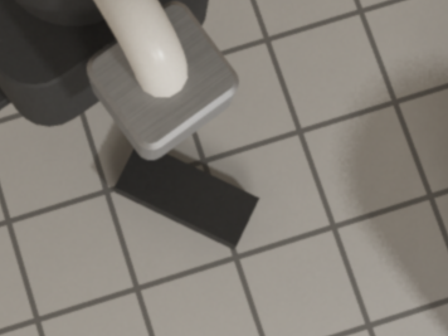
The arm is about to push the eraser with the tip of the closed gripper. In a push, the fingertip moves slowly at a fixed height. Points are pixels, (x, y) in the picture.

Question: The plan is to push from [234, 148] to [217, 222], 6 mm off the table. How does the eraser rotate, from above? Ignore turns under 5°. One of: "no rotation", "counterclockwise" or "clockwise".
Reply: clockwise
